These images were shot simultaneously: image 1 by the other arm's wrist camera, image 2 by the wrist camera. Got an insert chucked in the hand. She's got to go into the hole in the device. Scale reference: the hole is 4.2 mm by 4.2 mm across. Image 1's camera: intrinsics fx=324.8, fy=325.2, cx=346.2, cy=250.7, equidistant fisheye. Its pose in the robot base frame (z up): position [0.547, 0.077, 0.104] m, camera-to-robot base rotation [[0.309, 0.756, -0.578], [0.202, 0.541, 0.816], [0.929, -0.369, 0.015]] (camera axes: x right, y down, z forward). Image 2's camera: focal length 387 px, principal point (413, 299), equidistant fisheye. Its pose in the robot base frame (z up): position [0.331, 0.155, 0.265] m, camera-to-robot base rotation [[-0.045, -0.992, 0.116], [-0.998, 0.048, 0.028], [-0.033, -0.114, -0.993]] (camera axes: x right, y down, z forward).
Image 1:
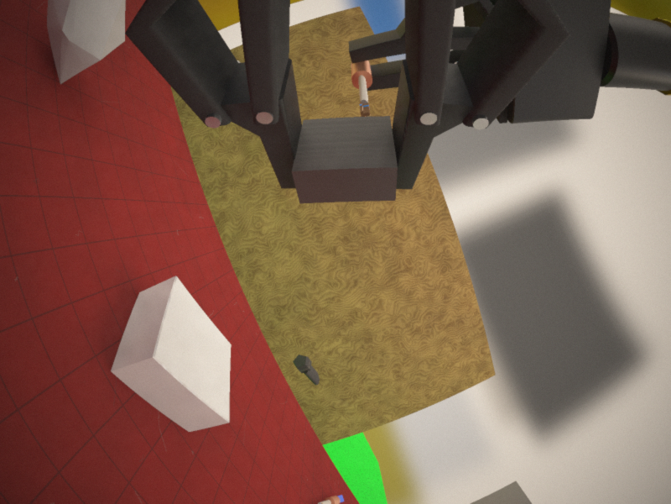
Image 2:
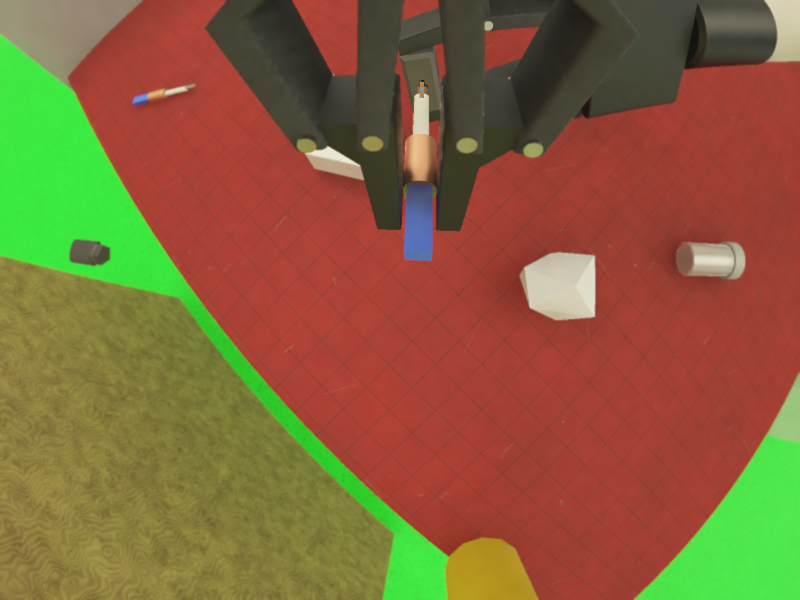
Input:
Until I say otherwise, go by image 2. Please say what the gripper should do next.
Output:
Roll the insert 10 degrees counterclockwise, as seen from its tail end. Move the insert 6 mm away from the camera. Then guide it straight in.
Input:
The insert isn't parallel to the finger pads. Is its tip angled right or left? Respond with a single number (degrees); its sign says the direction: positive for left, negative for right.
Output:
0
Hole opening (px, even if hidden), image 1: (350, 130)
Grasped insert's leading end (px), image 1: (365, 114)
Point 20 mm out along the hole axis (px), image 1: (351, 105)
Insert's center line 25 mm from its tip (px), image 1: (363, 90)
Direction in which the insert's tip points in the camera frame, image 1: [0.00, 0.80, -0.60]
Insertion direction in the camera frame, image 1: [-0.02, 0.82, -0.58]
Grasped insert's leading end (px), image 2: (422, 85)
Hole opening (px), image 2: (422, 84)
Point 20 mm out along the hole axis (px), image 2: (423, 109)
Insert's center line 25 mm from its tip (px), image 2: (421, 122)
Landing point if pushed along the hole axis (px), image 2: (421, 72)
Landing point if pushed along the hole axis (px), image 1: (366, 128)
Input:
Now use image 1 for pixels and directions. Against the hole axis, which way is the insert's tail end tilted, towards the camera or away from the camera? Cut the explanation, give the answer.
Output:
Away
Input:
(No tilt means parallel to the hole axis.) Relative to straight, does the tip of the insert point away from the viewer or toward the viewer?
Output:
toward
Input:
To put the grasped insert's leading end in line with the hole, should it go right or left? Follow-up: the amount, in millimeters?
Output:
6 mm left
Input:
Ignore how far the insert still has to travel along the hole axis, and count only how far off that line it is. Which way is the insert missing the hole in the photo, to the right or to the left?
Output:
It's missing it to the right.
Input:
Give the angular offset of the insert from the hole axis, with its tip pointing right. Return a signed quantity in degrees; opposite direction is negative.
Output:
1
